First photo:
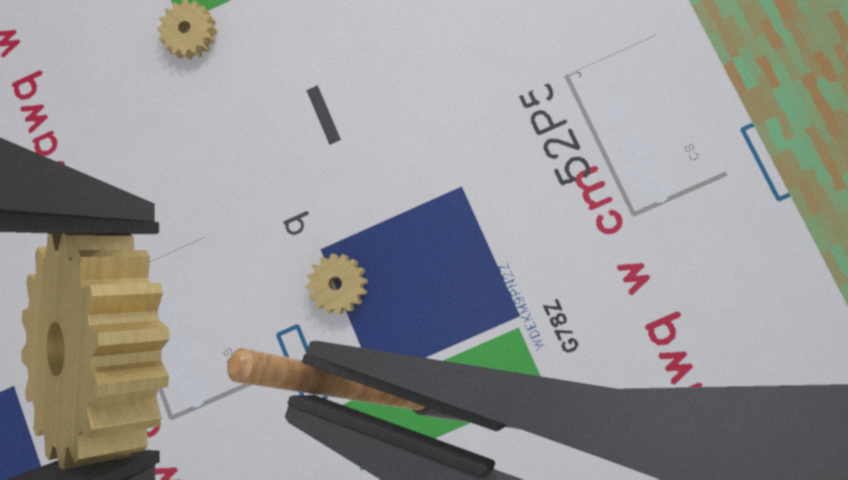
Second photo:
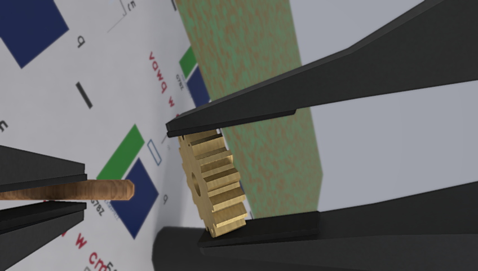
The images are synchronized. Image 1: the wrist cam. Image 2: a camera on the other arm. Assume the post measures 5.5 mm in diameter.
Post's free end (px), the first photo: x=234, y=364
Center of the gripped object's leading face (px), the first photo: x=121, y=343
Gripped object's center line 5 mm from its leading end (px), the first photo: x=84, y=346
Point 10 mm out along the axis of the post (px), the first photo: x=184, y=355
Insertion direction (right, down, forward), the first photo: [0.50, 0.27, 0.83]
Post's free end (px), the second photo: x=133, y=189
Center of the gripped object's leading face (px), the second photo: x=196, y=184
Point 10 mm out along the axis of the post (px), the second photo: x=171, y=189
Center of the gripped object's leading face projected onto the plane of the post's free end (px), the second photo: x=137, y=184
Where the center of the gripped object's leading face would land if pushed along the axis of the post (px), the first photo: x=207, y=358
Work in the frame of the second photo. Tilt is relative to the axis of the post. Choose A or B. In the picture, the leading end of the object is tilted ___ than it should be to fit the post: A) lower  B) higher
A
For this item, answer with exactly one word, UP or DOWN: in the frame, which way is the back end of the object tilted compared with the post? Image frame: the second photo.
UP
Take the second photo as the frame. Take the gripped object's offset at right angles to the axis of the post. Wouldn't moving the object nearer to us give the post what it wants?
Yes
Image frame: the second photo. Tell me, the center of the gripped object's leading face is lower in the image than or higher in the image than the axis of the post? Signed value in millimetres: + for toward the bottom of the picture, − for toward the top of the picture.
-1.5
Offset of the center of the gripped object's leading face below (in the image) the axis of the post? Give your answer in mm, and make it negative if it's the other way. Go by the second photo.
-1.5
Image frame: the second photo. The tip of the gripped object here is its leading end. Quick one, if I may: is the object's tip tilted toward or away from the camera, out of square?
Toward
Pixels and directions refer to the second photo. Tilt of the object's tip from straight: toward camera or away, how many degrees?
Toward, 11°
